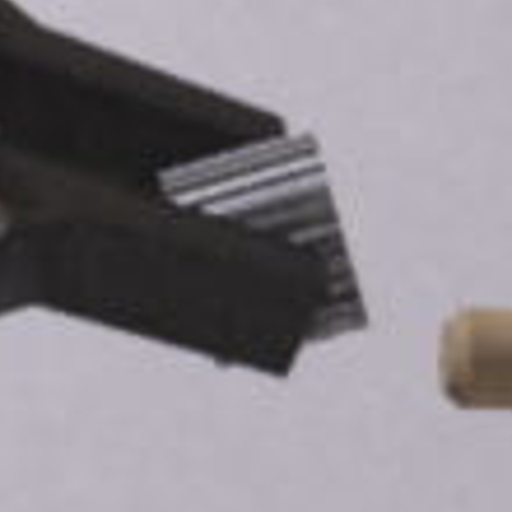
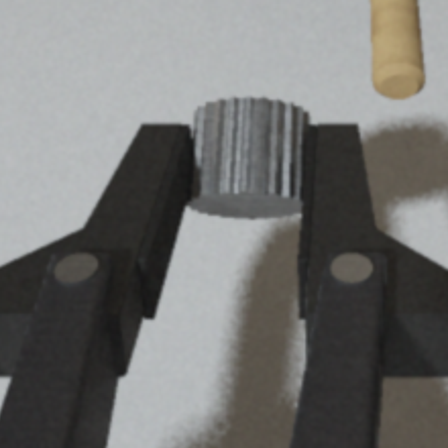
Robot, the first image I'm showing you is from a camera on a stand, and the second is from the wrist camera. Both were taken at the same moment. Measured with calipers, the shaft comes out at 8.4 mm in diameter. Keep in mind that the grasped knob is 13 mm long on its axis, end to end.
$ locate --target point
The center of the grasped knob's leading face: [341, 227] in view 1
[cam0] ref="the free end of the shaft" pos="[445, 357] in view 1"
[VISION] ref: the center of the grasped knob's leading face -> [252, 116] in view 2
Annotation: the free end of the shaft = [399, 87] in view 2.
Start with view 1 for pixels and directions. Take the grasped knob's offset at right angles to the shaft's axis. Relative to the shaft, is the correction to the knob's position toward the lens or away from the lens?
Toward the lens

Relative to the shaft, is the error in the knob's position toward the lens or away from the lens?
Away from the lens

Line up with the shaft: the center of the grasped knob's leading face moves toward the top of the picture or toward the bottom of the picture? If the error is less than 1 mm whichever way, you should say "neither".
Down

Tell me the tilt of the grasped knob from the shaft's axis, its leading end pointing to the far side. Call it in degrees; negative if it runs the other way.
-10

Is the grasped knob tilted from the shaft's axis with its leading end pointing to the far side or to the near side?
Near side

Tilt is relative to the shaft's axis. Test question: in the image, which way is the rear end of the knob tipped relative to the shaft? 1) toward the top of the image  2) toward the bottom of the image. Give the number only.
2
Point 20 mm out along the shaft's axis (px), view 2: [405, 197]
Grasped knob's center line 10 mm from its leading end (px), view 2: [249, 182]
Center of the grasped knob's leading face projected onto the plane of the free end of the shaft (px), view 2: [255, 88]
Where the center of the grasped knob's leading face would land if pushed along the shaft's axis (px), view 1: [406, 230]
